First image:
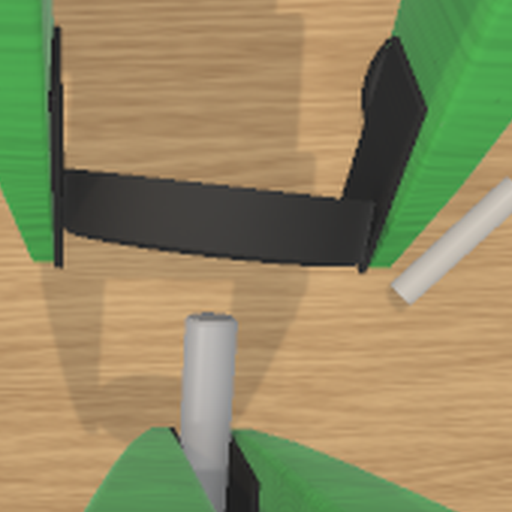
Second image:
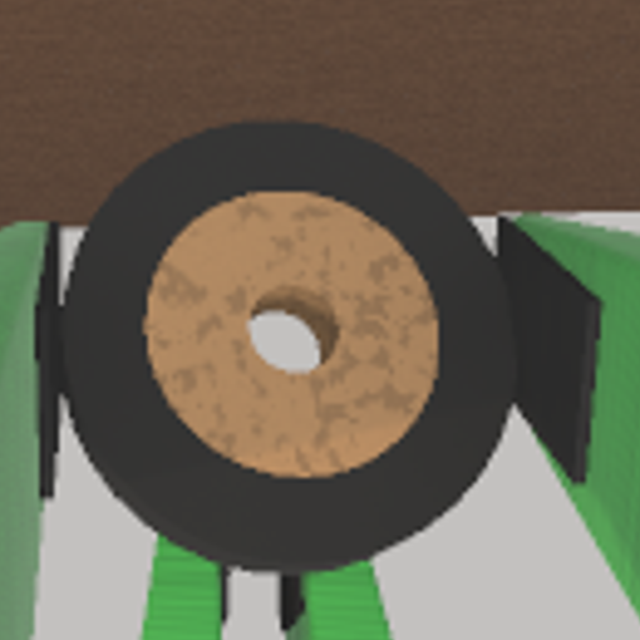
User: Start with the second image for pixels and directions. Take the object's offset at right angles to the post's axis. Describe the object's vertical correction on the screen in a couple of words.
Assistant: Move it down
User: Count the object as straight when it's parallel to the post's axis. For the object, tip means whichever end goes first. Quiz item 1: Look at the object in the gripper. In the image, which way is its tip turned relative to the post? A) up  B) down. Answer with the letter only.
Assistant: B
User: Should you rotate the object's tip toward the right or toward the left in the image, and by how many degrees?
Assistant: Toward the right, 4.8°
